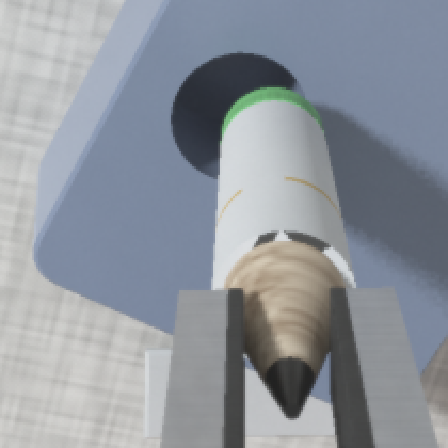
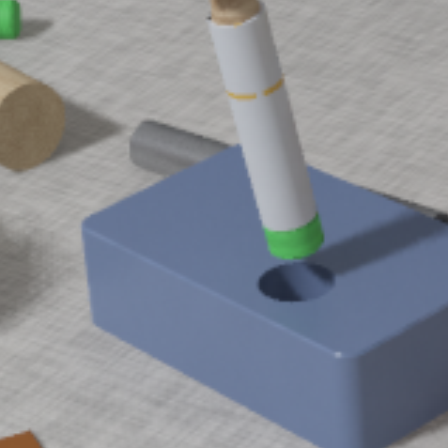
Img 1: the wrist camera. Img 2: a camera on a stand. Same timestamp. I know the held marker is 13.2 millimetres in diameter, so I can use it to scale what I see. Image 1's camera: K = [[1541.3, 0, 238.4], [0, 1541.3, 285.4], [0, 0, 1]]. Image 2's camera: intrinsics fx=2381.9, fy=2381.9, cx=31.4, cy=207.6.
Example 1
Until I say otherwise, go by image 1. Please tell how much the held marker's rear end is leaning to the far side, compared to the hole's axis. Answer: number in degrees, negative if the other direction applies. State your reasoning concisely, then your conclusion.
If it were straight, the held marker would be seen about 22° from end-on
It's seen about 14° from end-on
Its rear end leans 22 - 14 = 8° to the near side, so its leading end points to the far side
=> -8

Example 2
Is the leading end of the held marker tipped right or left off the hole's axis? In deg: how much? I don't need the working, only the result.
Right, 3°
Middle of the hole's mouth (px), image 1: [239, 118]
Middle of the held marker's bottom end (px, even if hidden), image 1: [272, 136]
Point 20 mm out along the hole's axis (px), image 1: [254, 177]
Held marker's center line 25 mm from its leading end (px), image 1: [276, 188]
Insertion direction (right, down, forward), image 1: [-0.09, -0.45, 0.89]
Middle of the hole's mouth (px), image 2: [296, 282]
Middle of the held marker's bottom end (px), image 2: [297, 246]
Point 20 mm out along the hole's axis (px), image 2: [291, 207]
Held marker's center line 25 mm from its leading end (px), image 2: [274, 156]
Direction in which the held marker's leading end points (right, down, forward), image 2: [0.27, 0.83, 0.48]
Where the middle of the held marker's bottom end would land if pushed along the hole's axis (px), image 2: [299, 274]
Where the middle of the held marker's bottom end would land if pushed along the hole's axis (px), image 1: [266, 115]
